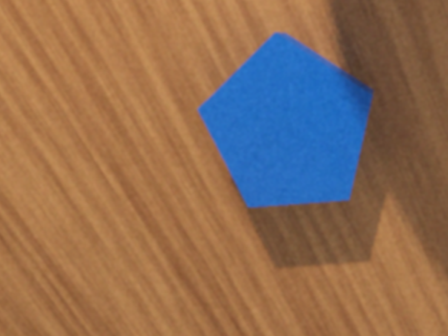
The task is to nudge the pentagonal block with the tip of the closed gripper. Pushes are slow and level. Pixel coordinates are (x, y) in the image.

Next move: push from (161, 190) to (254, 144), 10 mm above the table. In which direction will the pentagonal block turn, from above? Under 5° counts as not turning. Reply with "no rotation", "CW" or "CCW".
no rotation
